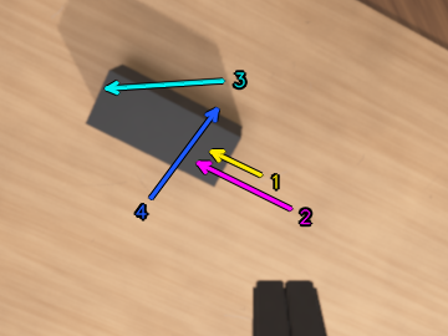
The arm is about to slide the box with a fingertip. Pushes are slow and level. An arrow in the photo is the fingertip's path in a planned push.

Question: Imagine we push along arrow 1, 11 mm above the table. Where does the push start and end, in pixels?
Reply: From [260, 175] to [212, 151]

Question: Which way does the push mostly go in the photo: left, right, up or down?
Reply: left

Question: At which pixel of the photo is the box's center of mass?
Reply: [168, 125]

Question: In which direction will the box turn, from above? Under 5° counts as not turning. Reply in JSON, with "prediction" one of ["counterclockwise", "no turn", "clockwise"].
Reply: {"prediction": "no turn"}
